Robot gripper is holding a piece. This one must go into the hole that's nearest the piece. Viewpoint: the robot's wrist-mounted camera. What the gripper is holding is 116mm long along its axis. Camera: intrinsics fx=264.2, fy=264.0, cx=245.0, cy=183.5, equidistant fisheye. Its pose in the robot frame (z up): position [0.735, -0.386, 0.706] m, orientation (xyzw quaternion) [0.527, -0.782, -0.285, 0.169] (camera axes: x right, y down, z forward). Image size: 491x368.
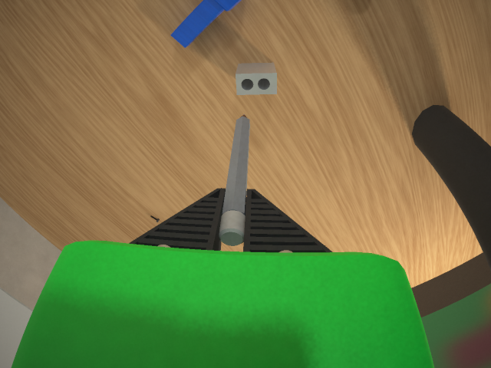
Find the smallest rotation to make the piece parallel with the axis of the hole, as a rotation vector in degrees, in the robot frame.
[0, 0, 0]
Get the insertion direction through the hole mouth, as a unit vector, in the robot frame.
[0.00, 0.00, -1.00]
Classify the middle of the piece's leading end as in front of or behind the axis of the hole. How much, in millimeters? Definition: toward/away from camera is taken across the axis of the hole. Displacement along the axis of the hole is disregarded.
0.8 mm in front
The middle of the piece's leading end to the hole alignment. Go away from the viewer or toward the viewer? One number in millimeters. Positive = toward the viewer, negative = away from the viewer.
-0.8
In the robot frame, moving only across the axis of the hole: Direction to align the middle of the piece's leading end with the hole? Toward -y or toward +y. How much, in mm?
0.3 mm +y
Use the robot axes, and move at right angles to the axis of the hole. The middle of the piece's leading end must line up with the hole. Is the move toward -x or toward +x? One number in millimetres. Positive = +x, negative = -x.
-0.7
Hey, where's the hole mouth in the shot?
x=247, y=84
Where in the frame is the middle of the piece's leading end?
x=244, y=115
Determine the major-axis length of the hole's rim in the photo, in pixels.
12
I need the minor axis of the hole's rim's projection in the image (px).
11
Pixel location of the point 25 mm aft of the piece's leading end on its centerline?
x=242, y=130
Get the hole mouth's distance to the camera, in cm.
27.4 cm
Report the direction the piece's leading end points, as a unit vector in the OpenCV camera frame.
[0.04, -0.63, 0.78]
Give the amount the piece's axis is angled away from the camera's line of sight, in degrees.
24
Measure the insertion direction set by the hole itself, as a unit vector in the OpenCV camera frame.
[0.04, -0.62, 0.78]
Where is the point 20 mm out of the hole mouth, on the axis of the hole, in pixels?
x=246, y=90
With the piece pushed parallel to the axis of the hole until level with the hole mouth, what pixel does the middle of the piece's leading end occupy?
x=247, y=83
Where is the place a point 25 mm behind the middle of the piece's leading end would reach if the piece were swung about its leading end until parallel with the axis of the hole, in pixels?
x=242, y=130
